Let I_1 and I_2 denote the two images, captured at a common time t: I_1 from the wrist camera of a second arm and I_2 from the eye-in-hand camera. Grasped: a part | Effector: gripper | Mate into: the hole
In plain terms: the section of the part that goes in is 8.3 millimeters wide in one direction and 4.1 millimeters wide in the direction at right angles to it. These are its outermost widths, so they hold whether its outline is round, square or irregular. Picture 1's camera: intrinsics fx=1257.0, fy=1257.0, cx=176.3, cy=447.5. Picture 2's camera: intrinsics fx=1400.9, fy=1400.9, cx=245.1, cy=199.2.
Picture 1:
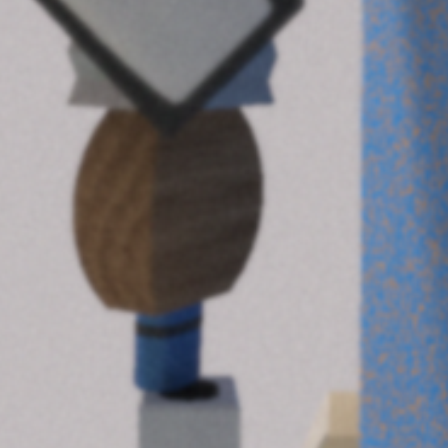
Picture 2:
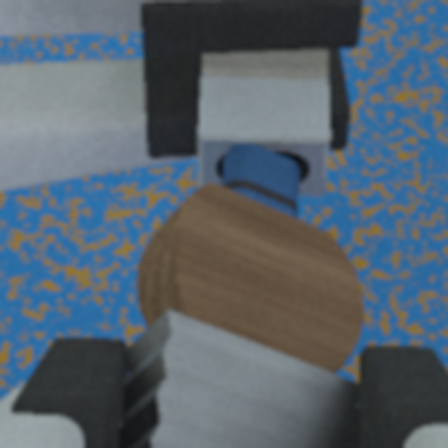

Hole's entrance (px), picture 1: (188, 389)
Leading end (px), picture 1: (167, 382)
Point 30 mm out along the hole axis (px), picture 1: (189, 51)
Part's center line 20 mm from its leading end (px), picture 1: (175, 162)
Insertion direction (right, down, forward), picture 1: [0.00, 0.97, 0.26]
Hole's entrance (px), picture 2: (262, 168)
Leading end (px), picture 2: (263, 161)
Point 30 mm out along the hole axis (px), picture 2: (260, 418)
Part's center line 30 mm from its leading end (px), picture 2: (241, 419)
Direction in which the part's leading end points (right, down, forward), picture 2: [0.07, -0.78, 0.62]
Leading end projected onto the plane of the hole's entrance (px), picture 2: (263, 156)
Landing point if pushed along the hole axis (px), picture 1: (167, 389)

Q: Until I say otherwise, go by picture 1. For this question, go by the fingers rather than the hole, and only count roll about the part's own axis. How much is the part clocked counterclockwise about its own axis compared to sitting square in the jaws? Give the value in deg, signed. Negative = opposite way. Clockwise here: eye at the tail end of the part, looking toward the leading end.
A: -30

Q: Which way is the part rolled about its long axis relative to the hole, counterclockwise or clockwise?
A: Clockwise

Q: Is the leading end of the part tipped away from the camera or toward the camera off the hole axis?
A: Away

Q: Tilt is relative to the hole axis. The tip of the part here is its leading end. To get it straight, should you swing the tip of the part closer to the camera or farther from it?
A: closer

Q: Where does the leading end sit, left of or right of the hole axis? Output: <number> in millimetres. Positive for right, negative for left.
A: -2.0

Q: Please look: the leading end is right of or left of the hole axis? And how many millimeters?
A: Left, 2.0 mm

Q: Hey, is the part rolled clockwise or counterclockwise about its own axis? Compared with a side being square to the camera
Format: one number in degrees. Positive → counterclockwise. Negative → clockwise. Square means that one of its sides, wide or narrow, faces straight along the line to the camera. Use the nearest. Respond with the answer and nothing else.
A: -30

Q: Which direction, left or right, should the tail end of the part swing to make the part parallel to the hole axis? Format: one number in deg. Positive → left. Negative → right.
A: 2

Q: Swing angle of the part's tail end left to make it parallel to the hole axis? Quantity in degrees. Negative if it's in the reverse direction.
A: 2

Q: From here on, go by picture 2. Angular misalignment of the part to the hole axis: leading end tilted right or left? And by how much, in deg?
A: Right, 3°

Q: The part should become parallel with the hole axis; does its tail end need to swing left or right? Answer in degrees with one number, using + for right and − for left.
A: 3

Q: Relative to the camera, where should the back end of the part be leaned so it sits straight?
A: Toward the camera

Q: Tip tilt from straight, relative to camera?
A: 2° toward the camera.
